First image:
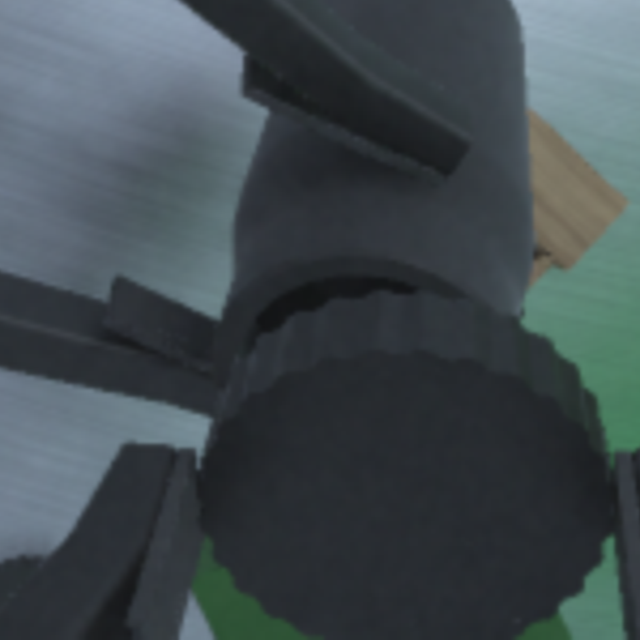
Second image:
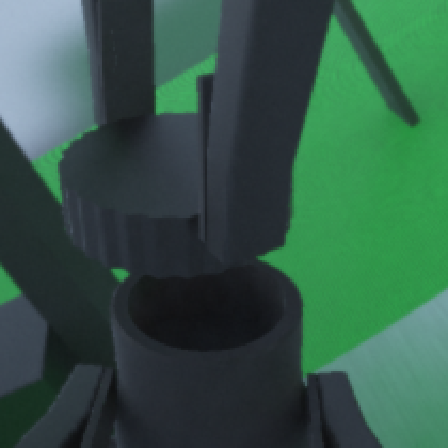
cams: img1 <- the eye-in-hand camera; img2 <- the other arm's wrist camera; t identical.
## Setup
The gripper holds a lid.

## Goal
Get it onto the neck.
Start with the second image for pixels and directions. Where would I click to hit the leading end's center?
[178, 213]

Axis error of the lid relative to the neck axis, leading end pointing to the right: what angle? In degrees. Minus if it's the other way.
0.4

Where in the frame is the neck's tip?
[206, 300]

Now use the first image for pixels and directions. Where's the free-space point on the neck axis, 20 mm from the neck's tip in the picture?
[349, 479]

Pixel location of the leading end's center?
[408, 451]

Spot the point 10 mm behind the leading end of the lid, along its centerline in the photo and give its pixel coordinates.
[405, 506]

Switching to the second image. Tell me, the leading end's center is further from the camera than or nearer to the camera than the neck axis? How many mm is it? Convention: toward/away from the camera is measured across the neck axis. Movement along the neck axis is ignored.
Further, 4.7 mm

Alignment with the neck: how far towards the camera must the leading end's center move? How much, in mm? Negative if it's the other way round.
4.7

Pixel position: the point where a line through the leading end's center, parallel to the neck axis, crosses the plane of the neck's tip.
[182, 286]

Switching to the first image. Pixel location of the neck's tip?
[363, 380]

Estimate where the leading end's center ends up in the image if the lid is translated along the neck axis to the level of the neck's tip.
[415, 367]

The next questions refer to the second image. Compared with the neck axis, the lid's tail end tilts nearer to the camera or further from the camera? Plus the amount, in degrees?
Further, 1.0 degrees
